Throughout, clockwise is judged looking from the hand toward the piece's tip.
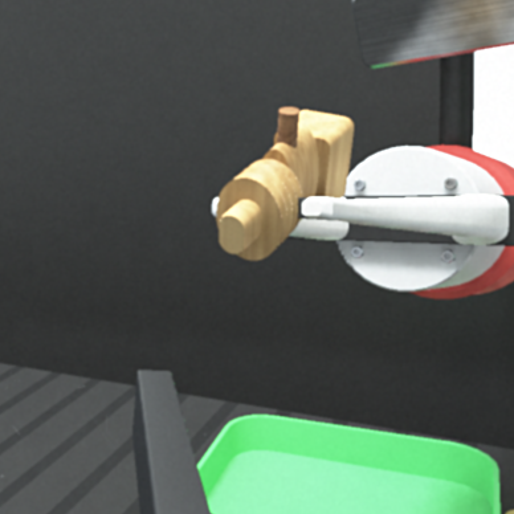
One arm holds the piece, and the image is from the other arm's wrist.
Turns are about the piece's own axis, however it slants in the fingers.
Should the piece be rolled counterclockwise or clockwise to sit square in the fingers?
Clockwise
